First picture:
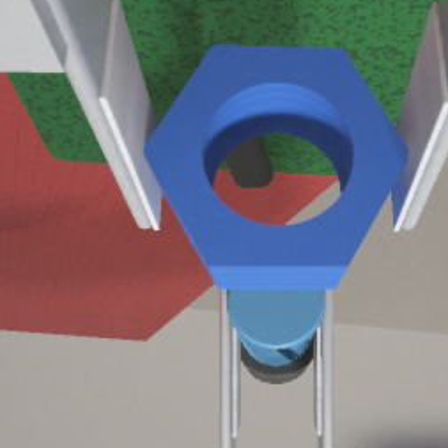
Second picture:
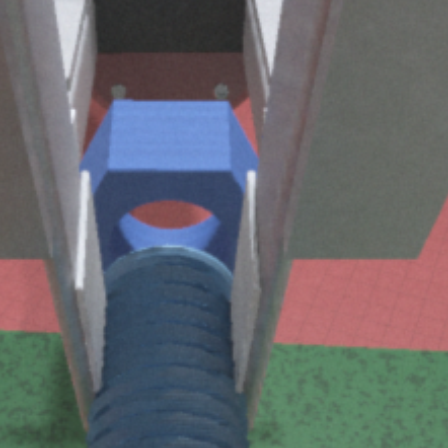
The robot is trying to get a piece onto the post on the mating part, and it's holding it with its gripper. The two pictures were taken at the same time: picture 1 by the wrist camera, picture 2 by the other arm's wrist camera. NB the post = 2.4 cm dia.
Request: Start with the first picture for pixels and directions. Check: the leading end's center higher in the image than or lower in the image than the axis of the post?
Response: Higher
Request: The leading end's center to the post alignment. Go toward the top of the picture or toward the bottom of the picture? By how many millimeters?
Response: Down, 16.1 mm
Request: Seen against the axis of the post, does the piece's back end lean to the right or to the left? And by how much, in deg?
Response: Right, 1 degree
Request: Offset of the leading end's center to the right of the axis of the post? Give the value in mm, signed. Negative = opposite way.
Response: +0.1
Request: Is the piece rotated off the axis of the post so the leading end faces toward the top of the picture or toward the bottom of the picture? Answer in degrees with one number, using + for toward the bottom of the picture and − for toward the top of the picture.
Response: 0
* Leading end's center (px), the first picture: (277, 192)
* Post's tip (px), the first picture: (276, 298)
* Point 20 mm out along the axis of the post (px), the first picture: (275, 281)
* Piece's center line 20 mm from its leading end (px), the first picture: (278, 153)
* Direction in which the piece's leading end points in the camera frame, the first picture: [-0.06, 0.21, 0.98]
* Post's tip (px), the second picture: (167, 296)
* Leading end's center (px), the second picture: (169, 251)
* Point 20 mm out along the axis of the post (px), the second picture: (167, 213)
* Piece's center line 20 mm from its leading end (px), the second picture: (170, 185)
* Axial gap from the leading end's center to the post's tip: 28.0 mm
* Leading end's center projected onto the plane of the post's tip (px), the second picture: (169, 358)
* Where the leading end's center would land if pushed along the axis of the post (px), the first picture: (277, 231)
